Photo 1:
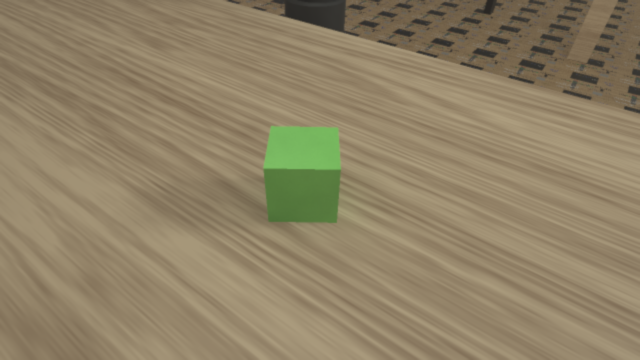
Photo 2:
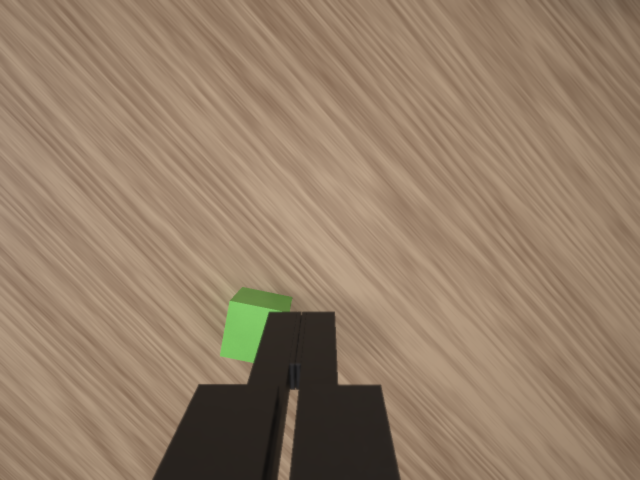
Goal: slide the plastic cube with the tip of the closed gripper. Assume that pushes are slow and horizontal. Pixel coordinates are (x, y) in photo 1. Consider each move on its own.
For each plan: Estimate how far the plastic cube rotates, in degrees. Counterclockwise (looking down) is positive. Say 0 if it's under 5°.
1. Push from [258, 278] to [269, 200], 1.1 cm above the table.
-21
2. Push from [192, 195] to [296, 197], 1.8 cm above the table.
38
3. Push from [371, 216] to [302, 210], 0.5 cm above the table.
-46
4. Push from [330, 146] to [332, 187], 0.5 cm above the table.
-20
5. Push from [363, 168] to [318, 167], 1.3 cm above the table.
34
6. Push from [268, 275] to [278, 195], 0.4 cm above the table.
-25
